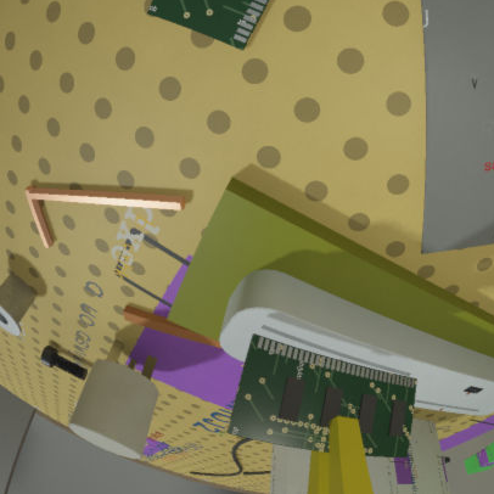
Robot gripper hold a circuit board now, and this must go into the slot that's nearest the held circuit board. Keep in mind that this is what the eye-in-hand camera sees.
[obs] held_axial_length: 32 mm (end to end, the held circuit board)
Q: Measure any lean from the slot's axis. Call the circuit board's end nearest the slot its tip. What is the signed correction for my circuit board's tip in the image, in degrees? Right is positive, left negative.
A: -13.8°
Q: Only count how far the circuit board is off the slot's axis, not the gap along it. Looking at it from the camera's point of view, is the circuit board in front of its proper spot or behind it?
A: front
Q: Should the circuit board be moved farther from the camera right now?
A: Yes
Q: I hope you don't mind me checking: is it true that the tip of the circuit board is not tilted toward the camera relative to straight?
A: No
